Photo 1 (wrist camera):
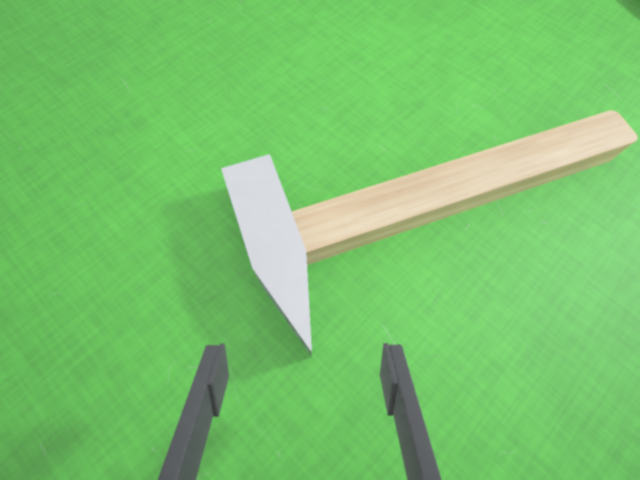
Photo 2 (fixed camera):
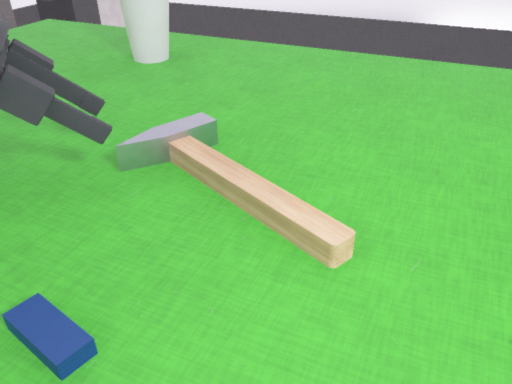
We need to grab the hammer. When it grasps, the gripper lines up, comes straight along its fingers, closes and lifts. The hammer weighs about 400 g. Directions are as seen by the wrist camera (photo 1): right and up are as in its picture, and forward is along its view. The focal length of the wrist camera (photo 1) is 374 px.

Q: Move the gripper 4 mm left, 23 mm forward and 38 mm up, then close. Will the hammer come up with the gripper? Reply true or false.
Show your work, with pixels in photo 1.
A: Open fingertips: (232, 245) and (362, 246)
Their height above the table: 40 mm
Way in: clear.
Between the pads: nothing. They close 13 mm to the side of it.
Answer: false
